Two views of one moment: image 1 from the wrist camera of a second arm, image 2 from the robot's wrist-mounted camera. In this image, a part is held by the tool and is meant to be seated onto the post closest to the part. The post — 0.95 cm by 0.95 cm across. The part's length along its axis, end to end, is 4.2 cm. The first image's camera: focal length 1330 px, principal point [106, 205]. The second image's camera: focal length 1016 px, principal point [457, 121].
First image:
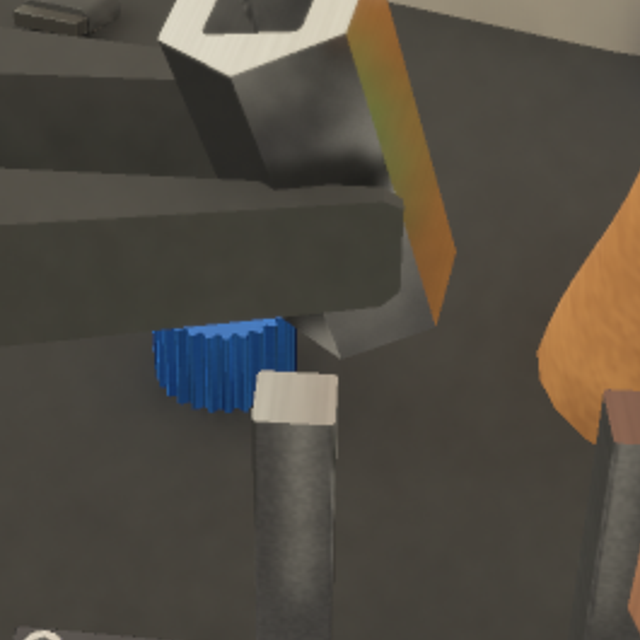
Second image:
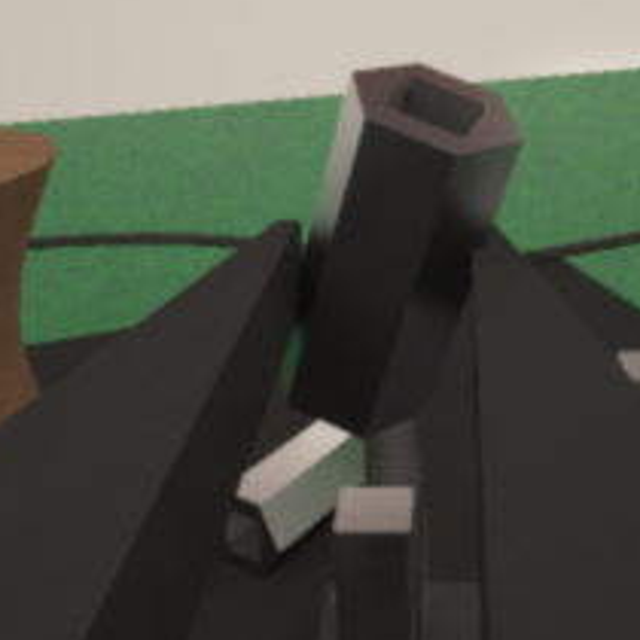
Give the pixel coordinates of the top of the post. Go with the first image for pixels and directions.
[295, 397]
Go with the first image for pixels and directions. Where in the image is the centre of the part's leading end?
[365, 285]
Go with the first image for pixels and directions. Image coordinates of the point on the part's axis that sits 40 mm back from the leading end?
[270, 13]
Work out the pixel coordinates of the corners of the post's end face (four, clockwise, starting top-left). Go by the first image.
[258, 370], [338, 374], [335, 426], [251, 420]
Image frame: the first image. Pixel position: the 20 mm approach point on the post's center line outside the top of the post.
[295, 252]
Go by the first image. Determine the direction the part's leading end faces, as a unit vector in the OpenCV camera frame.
[0.35, 0.67, 0.65]
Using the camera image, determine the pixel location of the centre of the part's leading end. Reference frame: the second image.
[351, 380]
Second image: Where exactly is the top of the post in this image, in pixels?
[374, 508]
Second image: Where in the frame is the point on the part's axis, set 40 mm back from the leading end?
[432, 119]
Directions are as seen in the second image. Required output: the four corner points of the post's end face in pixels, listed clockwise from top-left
[341, 487], [413, 487], [410, 532], [332, 532]
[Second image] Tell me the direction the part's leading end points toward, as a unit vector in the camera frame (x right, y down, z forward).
[-0.28, 0.85, 0.44]
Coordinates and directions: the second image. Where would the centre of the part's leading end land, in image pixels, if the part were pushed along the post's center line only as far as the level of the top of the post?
[353, 474]
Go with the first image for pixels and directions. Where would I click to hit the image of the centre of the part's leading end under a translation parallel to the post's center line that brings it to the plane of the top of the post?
[362, 383]
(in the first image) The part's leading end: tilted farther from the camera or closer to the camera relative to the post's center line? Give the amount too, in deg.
farther, 16°
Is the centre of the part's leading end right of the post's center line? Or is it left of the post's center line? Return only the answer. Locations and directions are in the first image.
right
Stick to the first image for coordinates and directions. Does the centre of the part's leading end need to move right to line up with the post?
no
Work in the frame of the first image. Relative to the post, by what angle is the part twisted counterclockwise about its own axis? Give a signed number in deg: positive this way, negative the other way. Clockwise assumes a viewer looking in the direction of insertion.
-15
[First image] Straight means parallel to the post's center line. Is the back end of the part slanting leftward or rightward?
It slants leftward.
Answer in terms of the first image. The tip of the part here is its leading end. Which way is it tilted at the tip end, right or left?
right
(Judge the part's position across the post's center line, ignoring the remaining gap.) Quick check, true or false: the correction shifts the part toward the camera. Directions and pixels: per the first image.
True
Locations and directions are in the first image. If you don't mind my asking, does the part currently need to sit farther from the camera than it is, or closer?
closer
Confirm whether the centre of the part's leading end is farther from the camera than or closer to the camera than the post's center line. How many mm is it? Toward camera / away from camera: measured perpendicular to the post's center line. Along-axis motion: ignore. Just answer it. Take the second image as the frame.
farther, 8.0 mm
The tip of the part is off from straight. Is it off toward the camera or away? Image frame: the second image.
away
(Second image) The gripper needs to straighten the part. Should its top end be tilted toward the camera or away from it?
away
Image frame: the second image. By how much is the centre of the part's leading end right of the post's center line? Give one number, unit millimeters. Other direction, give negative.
-2.6
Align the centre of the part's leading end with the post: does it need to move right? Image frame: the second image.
yes
